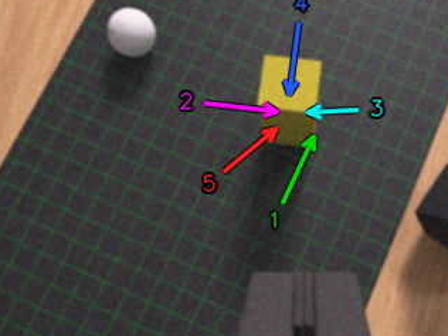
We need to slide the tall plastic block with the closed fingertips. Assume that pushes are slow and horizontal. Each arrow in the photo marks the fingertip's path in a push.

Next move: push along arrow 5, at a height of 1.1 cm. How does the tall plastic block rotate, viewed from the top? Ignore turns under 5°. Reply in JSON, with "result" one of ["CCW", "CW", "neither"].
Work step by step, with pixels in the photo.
The push goes from (225, 170) to (275, 129).
In the photo, it goes mostly right.
The center of mass is at (291, 106). Projected to the push's height, it's at (292, 118).
The push's line passes through the center of mass.
Pushing right, through the center of mass, slides it with almost no turn.
Answer: {"result": "neither"}
